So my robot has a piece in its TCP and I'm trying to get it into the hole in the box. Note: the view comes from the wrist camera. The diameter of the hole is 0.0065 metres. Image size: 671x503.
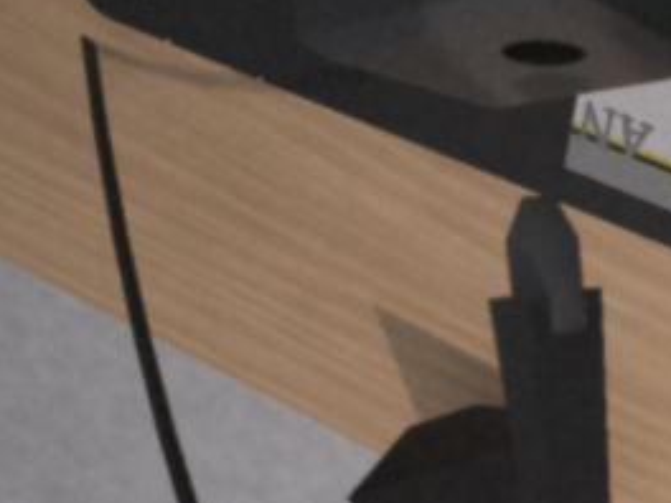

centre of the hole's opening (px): x=544, y=53
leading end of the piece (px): x=538, y=196
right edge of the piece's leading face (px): x=554, y=195
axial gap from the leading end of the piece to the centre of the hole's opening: 10.6 mm
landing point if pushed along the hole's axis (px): x=528, y=52
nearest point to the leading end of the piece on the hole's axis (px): x=552, y=196
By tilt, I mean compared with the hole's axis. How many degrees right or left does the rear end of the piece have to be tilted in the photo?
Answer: 2° left.
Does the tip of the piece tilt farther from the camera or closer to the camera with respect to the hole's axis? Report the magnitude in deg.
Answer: closer, 6°
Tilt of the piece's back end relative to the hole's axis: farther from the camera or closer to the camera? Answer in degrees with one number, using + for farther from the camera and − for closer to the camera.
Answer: 6
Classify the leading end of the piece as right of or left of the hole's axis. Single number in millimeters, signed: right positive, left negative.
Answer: -1.2
